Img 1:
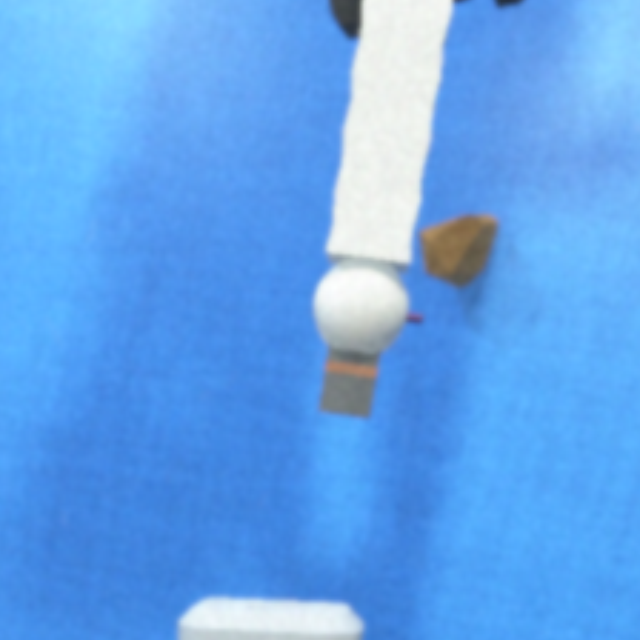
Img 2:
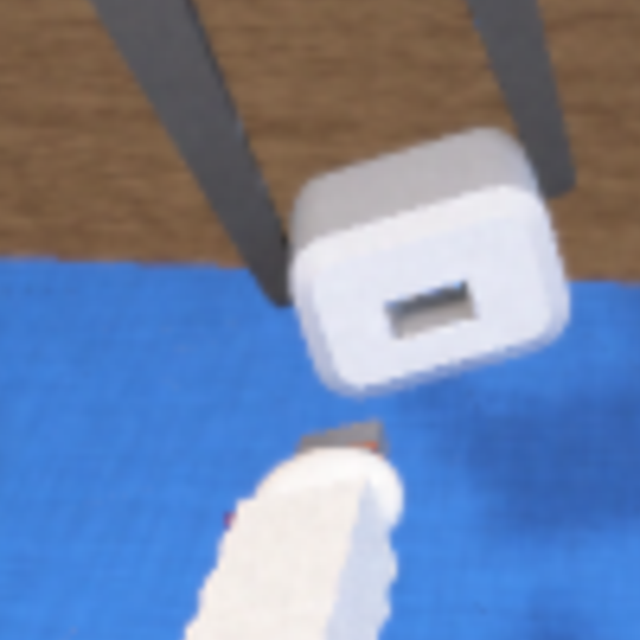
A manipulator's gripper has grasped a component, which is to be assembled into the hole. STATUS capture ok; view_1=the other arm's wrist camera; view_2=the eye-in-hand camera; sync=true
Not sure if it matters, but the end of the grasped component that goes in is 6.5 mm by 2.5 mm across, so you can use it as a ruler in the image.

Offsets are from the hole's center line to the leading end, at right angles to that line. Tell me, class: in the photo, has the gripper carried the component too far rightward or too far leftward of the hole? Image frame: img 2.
It has carried it too far leftward.
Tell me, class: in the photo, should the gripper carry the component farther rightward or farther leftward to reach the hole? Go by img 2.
It should carry it farther rightward.
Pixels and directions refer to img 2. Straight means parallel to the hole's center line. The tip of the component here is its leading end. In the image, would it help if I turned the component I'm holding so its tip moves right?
No
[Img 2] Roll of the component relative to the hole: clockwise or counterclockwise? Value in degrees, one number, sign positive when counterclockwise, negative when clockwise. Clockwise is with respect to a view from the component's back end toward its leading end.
0
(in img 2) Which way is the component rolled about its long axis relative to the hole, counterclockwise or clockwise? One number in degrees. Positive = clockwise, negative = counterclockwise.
0
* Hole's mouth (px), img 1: (275, 605)
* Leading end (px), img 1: (344, 415)
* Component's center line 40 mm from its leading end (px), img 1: (399, 63)
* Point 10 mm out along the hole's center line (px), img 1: (278, 529)
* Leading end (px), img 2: (346, 440)
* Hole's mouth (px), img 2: (430, 312)
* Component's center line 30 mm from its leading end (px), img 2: (294, 613)
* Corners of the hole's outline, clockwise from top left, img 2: (384, 306), (466, 282), (476, 318), (395, 341)
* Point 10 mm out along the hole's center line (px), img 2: (436, 352)
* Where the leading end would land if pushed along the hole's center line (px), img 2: (342, 331)
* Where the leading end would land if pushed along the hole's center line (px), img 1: (335, 608)
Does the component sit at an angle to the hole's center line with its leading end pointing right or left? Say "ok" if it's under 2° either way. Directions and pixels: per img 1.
Left
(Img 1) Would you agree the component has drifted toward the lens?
Yes
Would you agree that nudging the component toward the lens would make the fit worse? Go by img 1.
Yes
